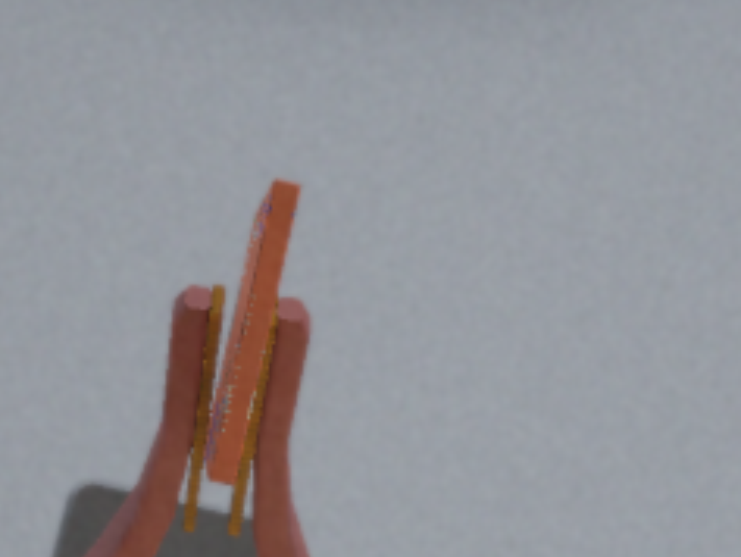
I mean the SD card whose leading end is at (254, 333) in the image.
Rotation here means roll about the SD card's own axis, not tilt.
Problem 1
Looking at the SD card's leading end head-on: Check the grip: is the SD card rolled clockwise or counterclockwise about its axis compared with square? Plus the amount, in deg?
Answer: clockwise, 6 degrees
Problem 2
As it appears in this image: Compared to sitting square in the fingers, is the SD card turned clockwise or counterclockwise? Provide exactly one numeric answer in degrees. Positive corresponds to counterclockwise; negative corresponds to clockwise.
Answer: -6
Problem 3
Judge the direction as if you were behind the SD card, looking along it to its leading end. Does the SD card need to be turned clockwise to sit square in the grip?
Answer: yes
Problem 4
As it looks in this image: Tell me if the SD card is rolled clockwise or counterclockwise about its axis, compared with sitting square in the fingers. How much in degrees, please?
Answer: clockwise, 6 degrees
